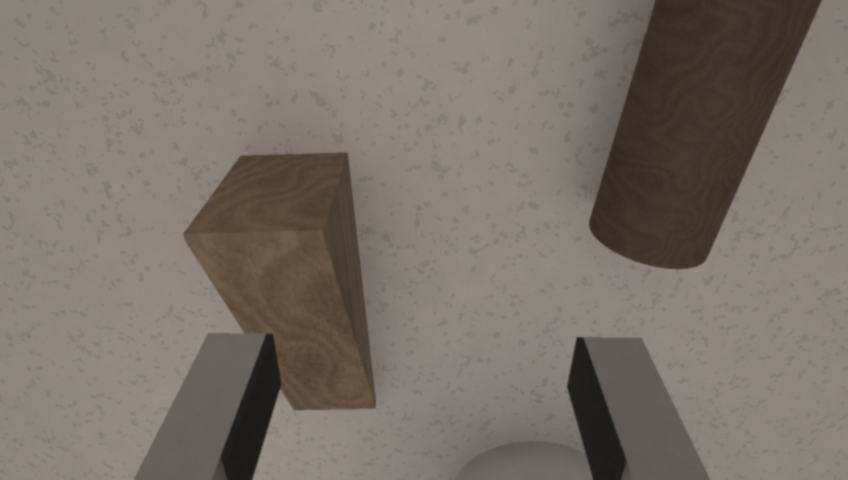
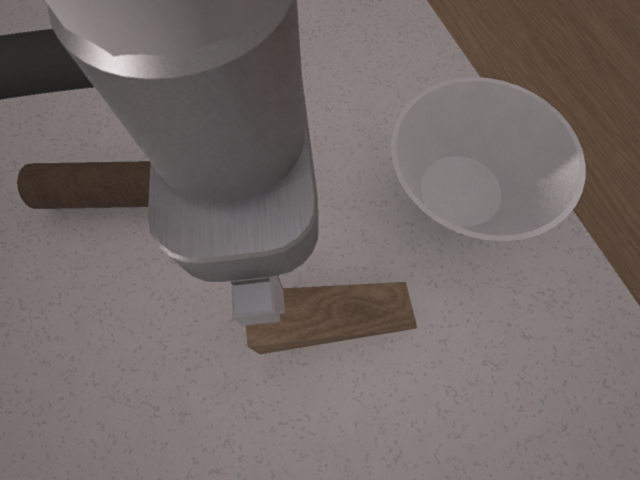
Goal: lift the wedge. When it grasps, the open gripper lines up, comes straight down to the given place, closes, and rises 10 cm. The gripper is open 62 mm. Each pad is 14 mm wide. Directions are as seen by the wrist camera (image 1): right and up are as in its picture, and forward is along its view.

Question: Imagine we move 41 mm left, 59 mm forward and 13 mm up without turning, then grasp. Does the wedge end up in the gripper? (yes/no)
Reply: yes
